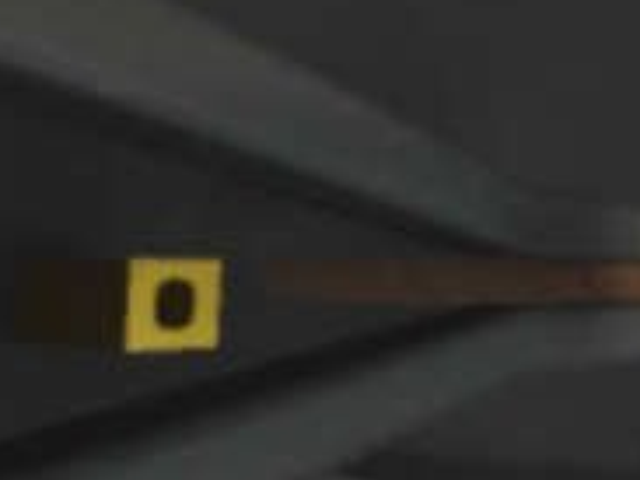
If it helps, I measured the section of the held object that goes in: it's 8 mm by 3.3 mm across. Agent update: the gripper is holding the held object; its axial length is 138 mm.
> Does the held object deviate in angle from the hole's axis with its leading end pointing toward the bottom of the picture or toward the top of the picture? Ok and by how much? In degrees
0°
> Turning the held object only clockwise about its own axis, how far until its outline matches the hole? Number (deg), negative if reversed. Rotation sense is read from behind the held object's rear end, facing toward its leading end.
30
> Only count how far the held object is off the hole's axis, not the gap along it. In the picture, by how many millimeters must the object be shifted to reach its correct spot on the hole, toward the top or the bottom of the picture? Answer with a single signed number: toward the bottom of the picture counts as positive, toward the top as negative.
+5.1 mm
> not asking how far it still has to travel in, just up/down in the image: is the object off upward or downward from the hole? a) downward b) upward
b
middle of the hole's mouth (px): [175, 304]
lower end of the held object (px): [272, 277]
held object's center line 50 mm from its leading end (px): [470, 280]
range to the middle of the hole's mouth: 22.2 cm
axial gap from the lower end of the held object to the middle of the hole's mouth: 28.9 mm
